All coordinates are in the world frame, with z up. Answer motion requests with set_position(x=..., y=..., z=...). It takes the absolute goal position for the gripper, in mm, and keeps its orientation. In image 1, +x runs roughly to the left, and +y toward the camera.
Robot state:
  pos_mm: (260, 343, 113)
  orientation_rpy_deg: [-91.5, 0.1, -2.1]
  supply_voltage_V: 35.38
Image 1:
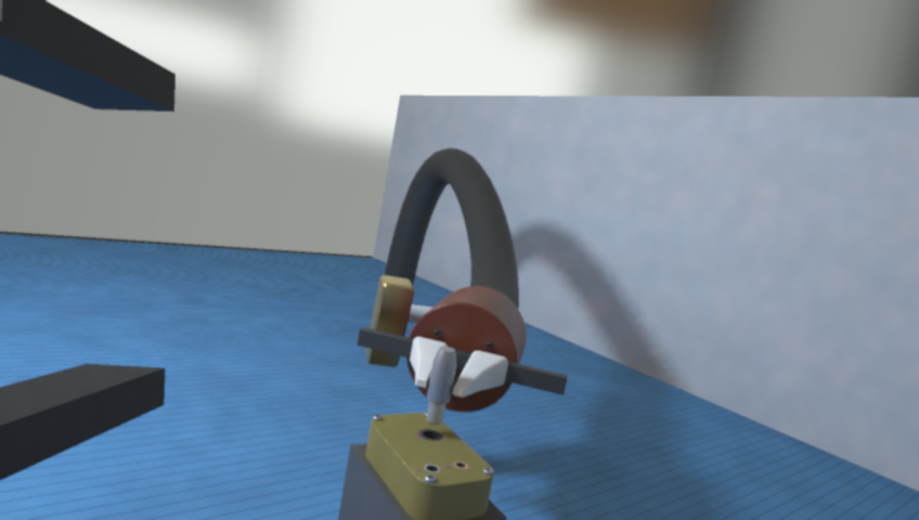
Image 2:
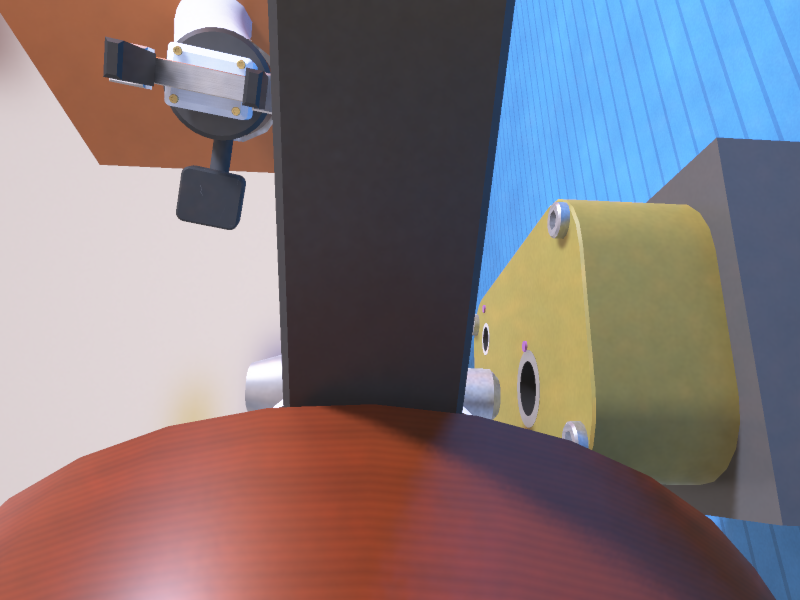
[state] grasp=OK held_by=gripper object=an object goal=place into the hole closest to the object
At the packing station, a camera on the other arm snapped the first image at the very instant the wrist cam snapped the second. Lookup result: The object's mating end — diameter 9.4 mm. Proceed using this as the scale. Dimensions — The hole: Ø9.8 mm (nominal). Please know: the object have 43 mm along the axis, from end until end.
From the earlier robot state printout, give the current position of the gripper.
(260, 343, 113)
